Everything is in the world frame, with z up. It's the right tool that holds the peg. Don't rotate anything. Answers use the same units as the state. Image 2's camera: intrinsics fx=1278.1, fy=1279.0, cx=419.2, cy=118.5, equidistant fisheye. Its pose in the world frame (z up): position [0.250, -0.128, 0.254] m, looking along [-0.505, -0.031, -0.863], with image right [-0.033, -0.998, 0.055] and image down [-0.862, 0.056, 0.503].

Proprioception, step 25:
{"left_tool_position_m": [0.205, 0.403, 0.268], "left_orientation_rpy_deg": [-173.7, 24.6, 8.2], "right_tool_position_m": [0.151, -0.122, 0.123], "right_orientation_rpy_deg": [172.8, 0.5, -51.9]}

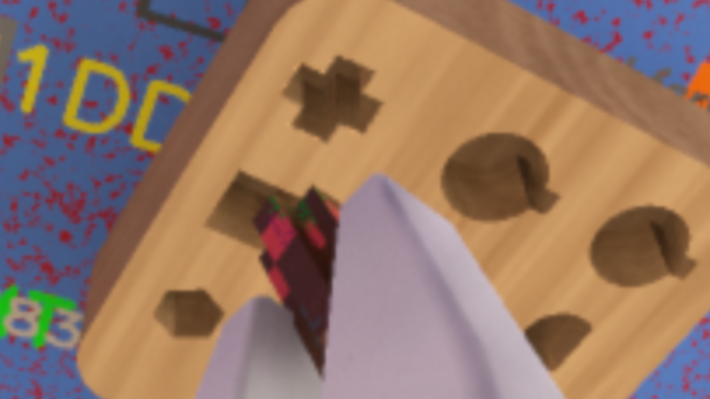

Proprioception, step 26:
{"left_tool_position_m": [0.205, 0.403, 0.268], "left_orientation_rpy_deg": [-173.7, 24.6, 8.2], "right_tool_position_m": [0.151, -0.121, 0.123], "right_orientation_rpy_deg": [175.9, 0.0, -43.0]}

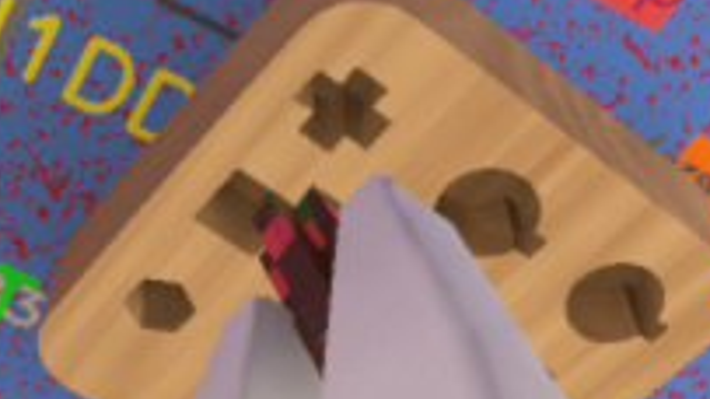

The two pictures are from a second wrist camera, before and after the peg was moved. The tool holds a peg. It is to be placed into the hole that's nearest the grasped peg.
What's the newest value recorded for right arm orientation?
[175.9, 0.0, -43.0]
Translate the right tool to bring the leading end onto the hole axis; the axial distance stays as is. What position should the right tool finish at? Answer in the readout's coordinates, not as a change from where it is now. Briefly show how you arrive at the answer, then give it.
Now at [0.151, -0.121, 0.123]
Move by [0.003, -0.007, 0.000]
x: 0.151 + 0.003 = 0.154
y: -0.121 - 0.007 = -0.128
z: 0.123 + 0.000 = 0.123
=> [0.154, -0.128, 0.123]
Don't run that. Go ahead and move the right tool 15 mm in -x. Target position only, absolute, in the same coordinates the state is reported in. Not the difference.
[0.136, -0.121, 0.123]
